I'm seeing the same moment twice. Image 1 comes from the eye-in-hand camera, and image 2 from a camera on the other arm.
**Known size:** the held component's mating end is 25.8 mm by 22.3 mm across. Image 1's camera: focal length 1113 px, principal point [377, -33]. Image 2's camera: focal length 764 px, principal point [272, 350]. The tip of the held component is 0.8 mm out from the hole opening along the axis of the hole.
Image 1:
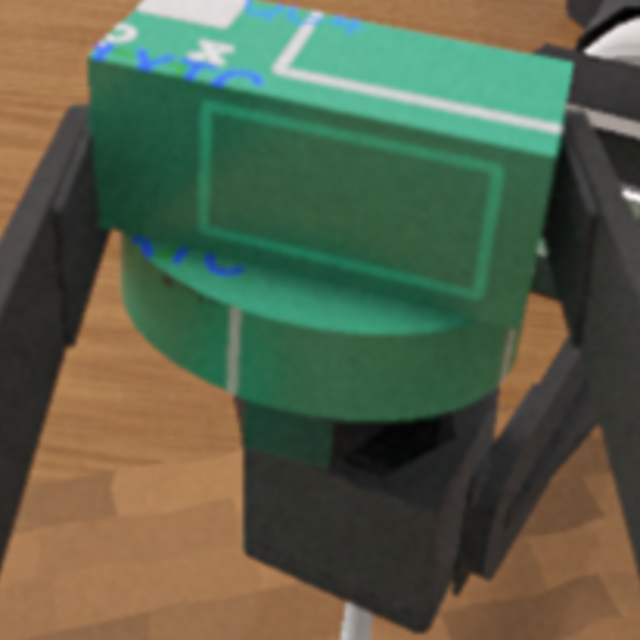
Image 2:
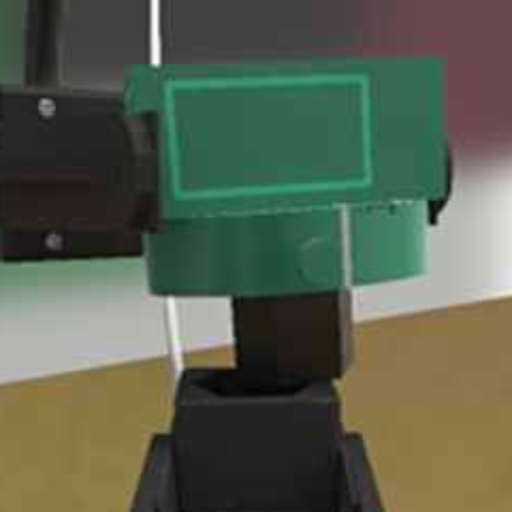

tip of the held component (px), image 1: [308, 403]
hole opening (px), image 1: [374, 406]
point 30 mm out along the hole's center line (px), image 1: [382, 244]
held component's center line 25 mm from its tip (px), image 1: [319, 273]
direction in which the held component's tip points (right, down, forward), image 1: [-0.09, 0.90, 0.42]
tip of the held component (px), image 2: [296, 371]
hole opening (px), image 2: [255, 381]
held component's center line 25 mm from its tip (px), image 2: [289, 251]
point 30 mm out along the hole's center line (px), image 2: [253, 232]
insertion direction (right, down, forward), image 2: [0.01, 0.98, 0.22]
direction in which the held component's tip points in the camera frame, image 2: [0.06, 0.98, 0.21]
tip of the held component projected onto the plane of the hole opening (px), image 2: [296, 375]
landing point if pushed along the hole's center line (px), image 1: [308, 407]
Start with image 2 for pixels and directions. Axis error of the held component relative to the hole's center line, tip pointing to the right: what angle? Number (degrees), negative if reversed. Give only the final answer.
+3
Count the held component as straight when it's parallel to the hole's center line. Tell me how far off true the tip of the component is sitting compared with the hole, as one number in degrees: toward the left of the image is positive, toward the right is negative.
-3°
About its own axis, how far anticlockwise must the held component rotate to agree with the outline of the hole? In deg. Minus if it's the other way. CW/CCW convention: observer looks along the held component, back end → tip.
-11
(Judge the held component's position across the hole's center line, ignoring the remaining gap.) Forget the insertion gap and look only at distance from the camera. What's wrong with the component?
Too far from the camera.
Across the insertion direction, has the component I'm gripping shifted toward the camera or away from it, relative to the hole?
It has shifted away from the camera.
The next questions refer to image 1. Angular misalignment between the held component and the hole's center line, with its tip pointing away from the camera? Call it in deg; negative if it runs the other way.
+2
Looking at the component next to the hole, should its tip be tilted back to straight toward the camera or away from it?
Its tip should be tilted back toward the camera.
